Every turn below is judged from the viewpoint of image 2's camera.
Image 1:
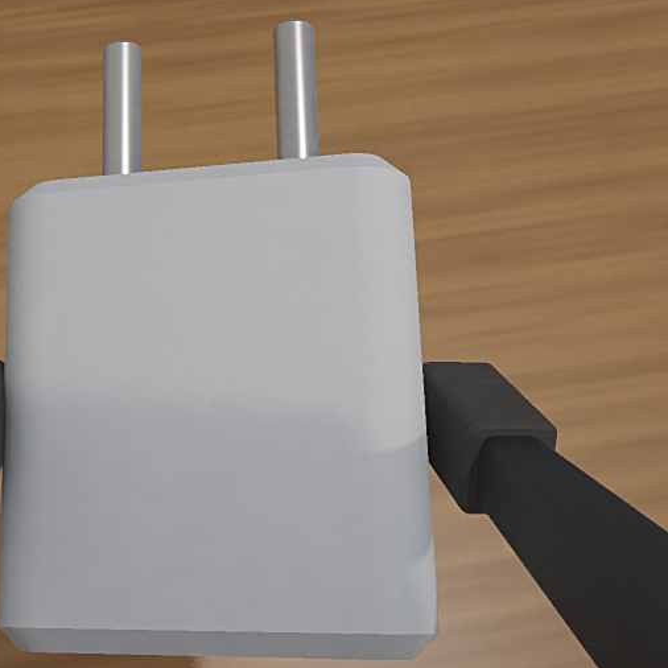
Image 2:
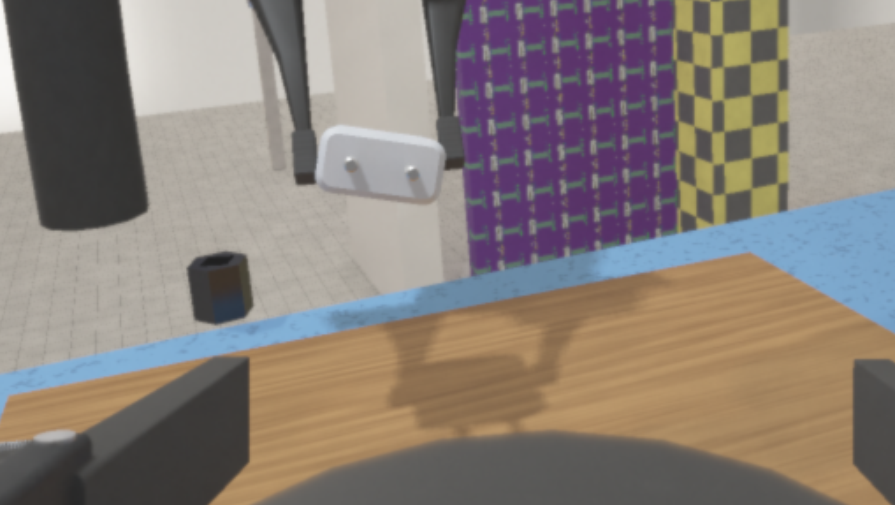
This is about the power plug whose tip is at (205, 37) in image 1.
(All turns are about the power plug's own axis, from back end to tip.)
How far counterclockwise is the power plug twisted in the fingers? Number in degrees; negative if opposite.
-14.0
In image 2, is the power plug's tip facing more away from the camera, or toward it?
toward
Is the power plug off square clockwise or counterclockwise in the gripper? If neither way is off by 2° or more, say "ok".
clockwise
